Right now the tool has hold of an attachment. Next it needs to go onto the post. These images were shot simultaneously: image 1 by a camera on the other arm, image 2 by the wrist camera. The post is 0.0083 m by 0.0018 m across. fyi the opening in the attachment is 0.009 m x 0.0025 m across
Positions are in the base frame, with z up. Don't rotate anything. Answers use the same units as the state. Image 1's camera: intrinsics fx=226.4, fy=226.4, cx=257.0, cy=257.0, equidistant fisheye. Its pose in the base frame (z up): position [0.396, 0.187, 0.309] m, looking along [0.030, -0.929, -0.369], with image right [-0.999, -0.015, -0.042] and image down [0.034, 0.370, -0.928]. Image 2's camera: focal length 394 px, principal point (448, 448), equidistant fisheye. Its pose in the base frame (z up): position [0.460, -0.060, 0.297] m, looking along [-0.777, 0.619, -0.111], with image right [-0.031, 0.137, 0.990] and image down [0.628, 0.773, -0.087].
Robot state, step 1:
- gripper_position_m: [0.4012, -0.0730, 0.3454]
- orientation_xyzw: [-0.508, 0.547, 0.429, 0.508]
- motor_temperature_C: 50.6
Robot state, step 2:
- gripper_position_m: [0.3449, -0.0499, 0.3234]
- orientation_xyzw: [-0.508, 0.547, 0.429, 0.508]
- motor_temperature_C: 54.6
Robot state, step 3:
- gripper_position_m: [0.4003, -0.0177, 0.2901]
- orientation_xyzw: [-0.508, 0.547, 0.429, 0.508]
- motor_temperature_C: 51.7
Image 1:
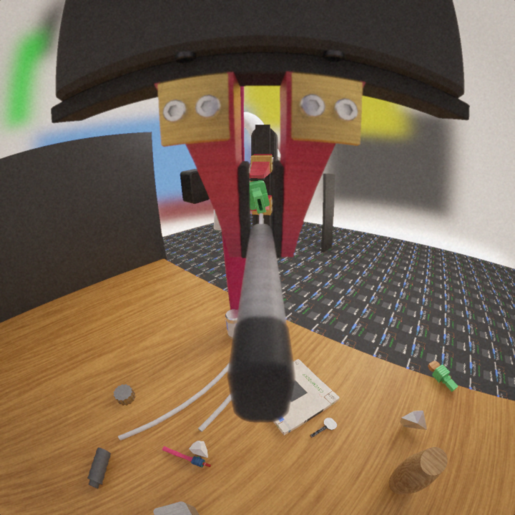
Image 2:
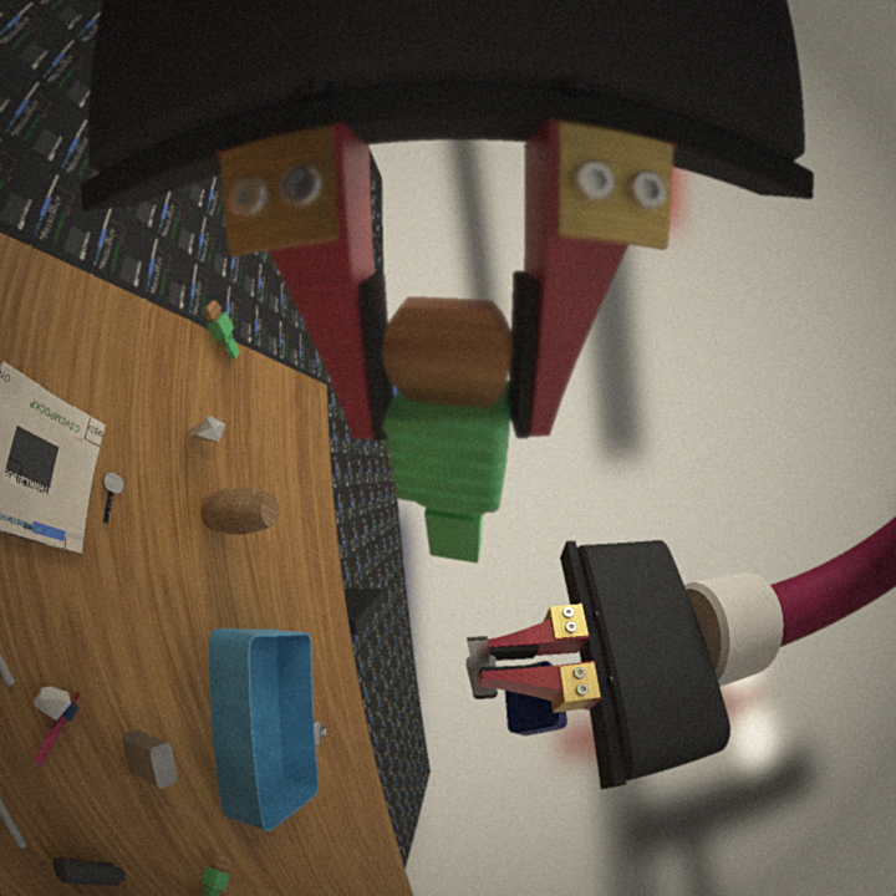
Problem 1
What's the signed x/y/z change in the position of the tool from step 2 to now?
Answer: [0.0554, 0.0322, -0.0333]
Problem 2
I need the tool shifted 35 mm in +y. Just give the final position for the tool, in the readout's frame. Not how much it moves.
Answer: [0.4003, 0.0173, 0.2901]
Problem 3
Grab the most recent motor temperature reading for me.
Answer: 51.7 C
